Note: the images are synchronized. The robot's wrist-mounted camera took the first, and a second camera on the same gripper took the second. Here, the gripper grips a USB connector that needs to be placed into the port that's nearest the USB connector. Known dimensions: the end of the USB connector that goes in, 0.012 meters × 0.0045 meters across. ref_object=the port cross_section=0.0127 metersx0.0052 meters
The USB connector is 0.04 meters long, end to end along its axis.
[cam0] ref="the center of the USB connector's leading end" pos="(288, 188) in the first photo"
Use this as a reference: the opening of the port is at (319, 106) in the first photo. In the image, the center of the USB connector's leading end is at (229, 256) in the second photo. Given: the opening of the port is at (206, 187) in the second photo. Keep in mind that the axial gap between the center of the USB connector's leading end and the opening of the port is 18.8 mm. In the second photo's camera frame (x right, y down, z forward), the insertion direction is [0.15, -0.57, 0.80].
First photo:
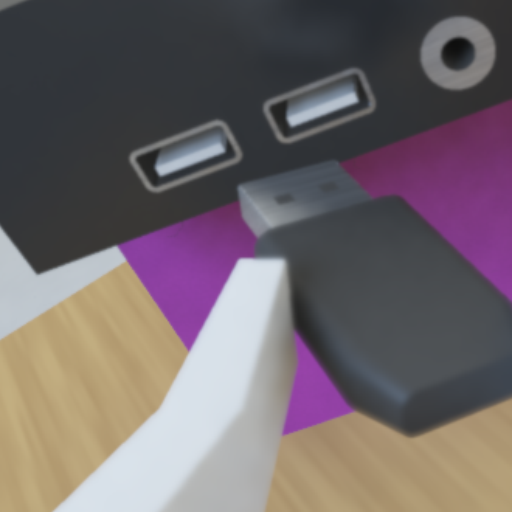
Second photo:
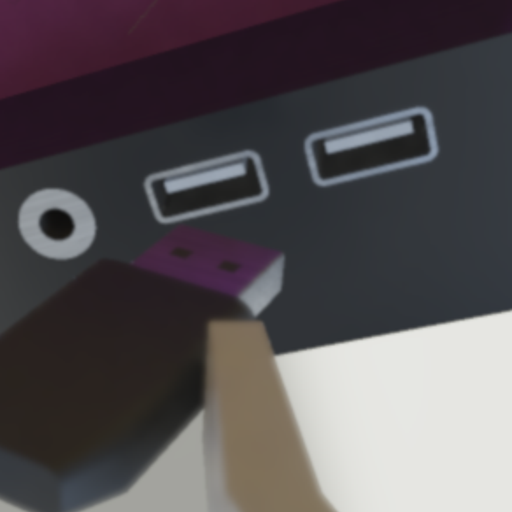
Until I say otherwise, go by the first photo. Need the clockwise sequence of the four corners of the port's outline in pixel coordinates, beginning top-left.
(266, 106), (357, 71), (372, 106), (283, 139)

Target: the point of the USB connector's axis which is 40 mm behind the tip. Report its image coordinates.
(467, 393)

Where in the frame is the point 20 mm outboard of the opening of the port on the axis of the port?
(321, 179)

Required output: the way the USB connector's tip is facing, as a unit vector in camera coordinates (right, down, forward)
[-0.49, -0.52, 0.69]

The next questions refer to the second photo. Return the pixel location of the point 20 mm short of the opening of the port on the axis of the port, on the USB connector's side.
(190, 272)

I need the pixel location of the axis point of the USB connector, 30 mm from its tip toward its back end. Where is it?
(66, 403)

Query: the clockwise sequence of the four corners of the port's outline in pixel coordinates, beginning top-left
(148, 181), (252, 154), (264, 194), (162, 219)

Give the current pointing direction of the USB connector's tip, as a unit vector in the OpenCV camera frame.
[0.53, -0.48, 0.70]

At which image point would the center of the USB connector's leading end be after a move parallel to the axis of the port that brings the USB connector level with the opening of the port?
(239, 177)

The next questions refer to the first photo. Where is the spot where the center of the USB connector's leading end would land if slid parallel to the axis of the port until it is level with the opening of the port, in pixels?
(291, 118)

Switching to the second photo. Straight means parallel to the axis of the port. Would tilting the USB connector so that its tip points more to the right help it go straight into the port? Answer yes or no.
no

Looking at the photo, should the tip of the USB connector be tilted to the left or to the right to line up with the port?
To the left.

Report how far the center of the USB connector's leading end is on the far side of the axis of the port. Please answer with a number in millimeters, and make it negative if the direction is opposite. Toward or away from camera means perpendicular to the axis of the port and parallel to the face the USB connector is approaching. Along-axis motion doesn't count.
-1.9

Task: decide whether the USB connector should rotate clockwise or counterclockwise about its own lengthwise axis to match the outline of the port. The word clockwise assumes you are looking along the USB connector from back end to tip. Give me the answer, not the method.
counterclockwise

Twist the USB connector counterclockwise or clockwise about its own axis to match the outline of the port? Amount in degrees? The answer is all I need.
counterclockwise, 19 degrees
